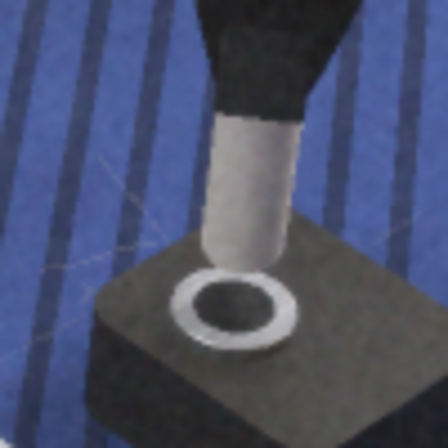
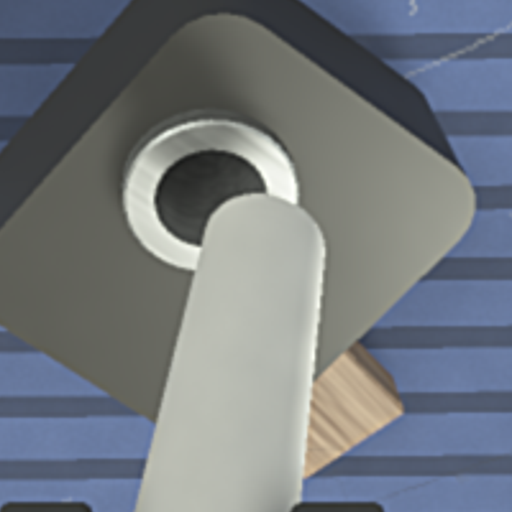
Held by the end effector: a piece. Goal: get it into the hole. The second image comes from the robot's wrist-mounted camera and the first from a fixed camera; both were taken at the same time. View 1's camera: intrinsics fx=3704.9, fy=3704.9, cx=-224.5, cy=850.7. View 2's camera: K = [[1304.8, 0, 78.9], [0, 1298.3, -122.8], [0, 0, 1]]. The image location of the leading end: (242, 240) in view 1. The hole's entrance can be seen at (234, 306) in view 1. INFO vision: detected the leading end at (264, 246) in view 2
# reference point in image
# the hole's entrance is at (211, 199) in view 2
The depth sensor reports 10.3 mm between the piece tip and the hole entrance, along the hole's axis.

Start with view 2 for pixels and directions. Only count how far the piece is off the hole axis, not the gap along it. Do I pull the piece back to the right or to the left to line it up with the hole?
left
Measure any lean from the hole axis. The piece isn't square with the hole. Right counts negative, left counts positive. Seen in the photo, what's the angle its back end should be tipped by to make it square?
-12.9°
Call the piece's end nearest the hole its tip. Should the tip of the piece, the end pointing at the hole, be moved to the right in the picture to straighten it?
No
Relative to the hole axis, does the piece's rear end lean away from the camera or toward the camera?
toward
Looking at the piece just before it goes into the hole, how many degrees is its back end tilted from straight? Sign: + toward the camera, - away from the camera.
+3.3°
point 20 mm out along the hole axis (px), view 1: (247, 215)
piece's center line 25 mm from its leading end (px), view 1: (255, 147)
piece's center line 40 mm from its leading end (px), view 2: (220, 495)
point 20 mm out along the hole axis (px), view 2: (228, 298)
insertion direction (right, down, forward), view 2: [0.00, -0.33, 0.95]
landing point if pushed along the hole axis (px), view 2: (253, 198)
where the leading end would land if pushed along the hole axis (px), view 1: (236, 286)
